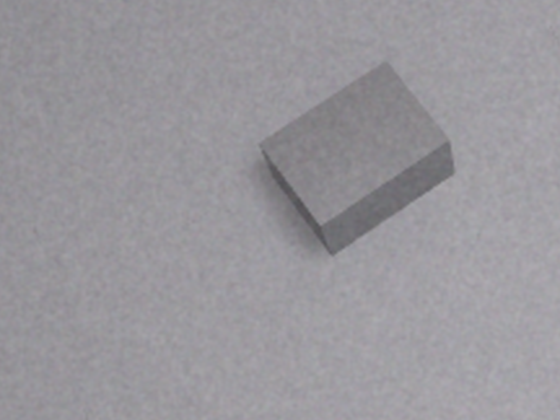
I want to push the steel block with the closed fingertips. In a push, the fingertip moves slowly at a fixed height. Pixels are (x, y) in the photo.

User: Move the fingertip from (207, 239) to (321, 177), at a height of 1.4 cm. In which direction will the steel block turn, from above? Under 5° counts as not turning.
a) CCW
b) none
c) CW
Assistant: b
